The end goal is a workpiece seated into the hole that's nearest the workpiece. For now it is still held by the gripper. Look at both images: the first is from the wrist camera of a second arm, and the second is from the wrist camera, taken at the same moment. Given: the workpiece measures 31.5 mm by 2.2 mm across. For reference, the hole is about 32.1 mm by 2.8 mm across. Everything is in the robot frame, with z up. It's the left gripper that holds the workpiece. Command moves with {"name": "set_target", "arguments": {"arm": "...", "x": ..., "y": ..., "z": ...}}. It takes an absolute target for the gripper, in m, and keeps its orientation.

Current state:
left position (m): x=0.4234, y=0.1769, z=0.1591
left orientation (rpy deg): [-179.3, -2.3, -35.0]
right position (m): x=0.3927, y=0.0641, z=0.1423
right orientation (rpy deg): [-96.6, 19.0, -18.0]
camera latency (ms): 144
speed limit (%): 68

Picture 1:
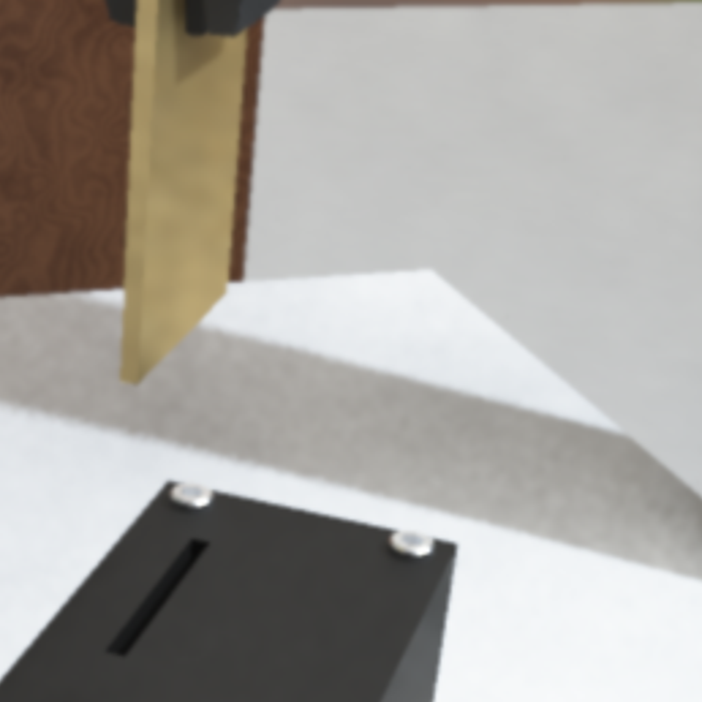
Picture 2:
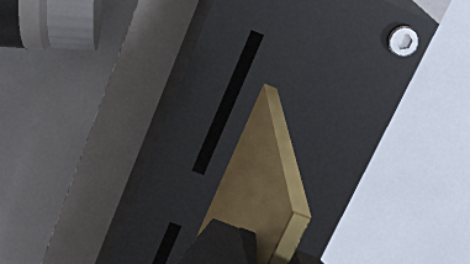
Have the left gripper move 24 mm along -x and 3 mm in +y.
{"name": "set_target", "arguments": {"arm": "left", "x": 0.3994, "y": 0.1799, "z": 0.1591}}
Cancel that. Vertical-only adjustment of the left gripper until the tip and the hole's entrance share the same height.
{"name": "set_target", "arguments": {"arm": "left", "x": 0.4234, "y": 0.1769, "z": 0.1234}}
